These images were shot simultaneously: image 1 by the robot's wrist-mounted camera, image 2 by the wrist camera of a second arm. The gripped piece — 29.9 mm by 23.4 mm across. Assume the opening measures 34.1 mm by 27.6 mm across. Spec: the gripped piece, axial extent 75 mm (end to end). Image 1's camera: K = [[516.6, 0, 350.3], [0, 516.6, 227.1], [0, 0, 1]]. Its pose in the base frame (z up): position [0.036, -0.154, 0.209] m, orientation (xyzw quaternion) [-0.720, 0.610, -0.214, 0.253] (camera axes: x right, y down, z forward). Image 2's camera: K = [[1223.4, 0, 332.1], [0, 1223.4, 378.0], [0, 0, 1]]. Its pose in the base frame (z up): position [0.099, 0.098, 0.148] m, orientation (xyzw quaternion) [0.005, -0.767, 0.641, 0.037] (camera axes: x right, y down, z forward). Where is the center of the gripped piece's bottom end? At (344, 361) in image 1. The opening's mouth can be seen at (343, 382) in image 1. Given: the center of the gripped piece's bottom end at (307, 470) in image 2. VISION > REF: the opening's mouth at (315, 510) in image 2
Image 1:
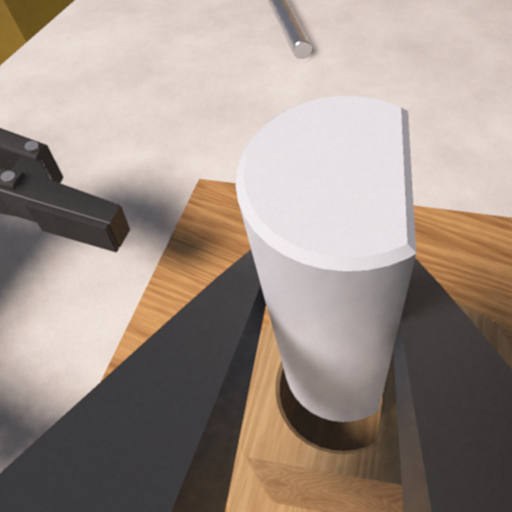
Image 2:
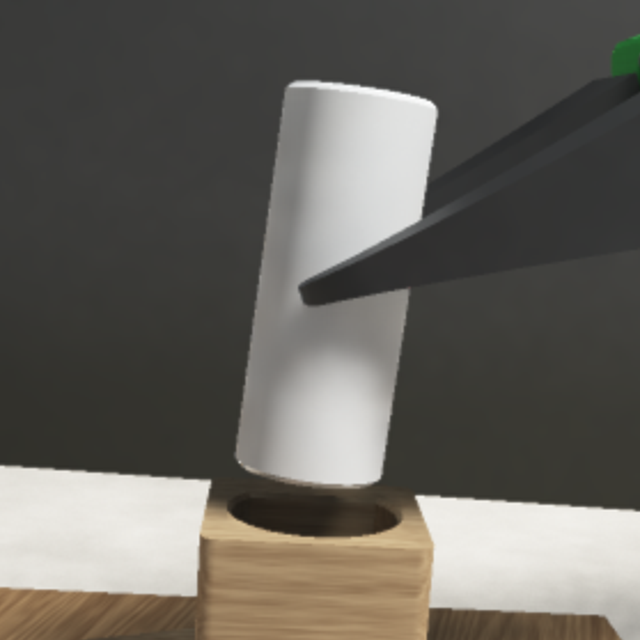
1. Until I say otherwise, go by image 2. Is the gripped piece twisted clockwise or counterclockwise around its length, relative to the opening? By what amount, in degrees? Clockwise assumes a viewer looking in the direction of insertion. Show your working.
Across its lower end, its midline runs from (241, 464) to (372, 477)
Matched to the opening, that would run from (240, 461) to (373, 479)
So it's rolled about 8° counterclockwise
=> 8 degrees counterclockwise
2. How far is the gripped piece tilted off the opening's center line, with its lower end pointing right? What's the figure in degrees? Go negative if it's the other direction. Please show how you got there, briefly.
Lower end at (307, 470)
50 mm back along its center line: (343, 224)
If it were straight, that would be at (323, 222)
The difference has a component of 20.5 px right
At about 5.1 px/mm, that's 20.5 / 5.1 = 4.0 mm
Its rear end leans asin(4.0 / 50) = 5° that way, so its lower end points left
=> -5
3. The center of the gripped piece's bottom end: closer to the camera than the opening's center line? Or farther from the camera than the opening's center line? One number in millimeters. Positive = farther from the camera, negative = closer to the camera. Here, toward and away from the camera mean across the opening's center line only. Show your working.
Image 2: lower end at (307, 470), opening at (315, 510)
Image 1: lower end at (344, 361), opening at (343, 382)
Let g be the gap along the axis, d the offset away from image 2's camera, and s the offset to the right in image 2
s ≈ -2.0 mm
In image 2 it looks 7.9 mm out along the axis: 0.96 g + 0.28 d = 7.9
In image 1 it looks 0.3 mm across the axis (right is positive): 0.97 d - 0.24 s = 0.3
Solving: g = 8.3 mm, d = -0.2 mm
=> -0.2
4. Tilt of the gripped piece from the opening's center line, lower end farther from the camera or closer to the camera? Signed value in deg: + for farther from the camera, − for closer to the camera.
-2
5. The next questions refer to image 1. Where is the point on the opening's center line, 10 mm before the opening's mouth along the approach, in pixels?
(343, 366)
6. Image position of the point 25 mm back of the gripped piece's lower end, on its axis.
(345, 321)
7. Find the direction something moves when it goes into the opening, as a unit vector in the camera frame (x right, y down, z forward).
[0.00, 0.62, 0.78]
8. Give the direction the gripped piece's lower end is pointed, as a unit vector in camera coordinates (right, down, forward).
[-0.02, 0.56, 0.83]
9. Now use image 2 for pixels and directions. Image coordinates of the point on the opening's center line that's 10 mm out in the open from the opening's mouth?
(318, 462)
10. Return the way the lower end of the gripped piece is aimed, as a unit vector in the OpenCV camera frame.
[-0.14, 0.98, 0.14]
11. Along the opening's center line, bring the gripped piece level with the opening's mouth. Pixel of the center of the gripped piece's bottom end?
(305, 510)
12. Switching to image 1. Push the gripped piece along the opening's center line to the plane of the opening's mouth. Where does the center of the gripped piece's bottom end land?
(344, 374)
